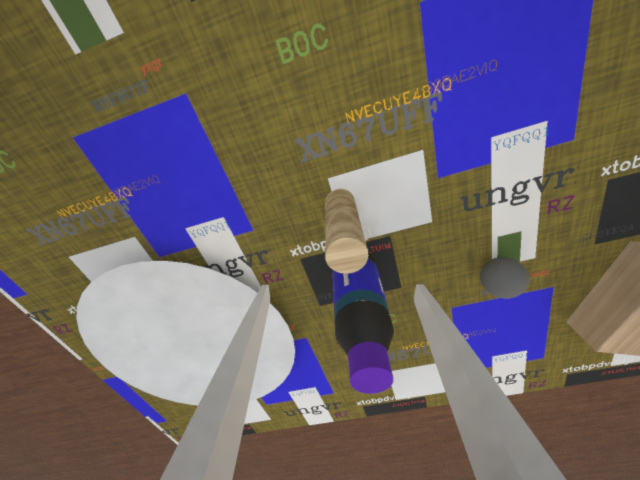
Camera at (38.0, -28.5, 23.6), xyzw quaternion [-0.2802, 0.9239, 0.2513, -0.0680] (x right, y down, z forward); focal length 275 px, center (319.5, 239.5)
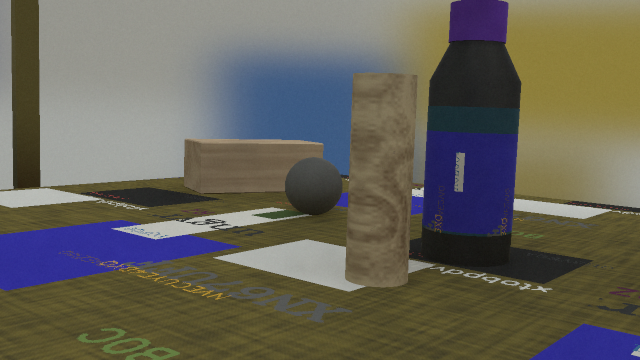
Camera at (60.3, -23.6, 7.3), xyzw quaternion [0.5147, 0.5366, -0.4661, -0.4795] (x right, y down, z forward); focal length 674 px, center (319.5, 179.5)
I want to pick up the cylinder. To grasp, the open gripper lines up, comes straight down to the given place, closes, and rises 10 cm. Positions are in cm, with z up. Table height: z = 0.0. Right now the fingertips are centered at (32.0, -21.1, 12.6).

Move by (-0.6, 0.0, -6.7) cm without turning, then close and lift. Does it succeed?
Yes.

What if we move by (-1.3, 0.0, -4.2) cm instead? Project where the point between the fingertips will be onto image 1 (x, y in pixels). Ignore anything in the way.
(354, 257)

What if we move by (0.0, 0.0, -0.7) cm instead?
(341, 283)

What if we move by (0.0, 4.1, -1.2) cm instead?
(301, 321)

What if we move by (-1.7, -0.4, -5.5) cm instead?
(361, 245)

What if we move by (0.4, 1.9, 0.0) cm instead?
(316, 310)

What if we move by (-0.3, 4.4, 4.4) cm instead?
(294, 421)

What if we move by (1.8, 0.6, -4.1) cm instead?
(309, 242)

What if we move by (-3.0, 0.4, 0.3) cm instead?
(382, 323)
